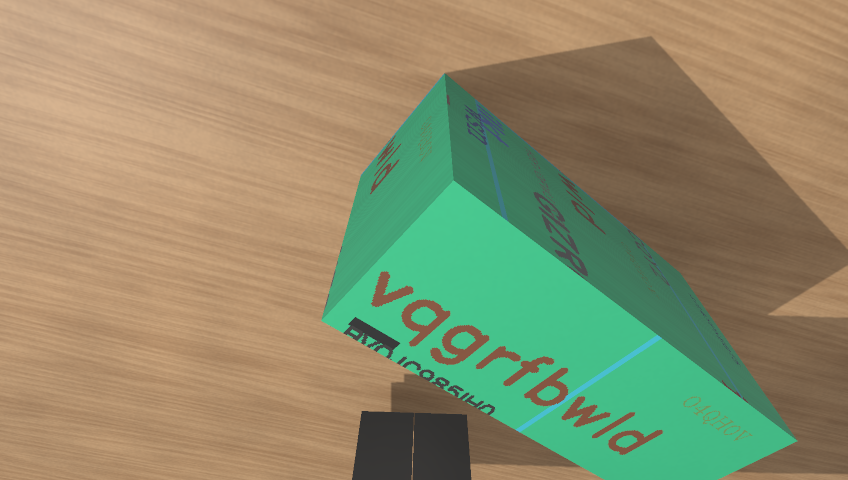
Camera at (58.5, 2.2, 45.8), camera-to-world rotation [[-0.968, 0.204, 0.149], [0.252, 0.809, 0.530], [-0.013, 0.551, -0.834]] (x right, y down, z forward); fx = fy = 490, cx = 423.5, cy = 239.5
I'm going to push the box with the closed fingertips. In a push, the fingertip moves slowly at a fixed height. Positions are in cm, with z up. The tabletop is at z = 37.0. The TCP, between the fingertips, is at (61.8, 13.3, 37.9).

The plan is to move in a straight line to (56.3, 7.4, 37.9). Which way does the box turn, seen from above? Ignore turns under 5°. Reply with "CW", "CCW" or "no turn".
CCW
